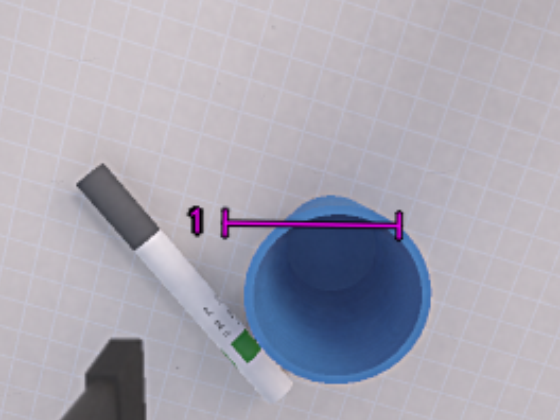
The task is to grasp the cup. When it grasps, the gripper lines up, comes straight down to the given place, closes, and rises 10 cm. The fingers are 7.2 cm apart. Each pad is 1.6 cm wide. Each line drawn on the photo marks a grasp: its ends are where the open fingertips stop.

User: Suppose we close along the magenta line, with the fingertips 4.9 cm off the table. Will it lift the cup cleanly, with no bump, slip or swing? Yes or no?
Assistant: No
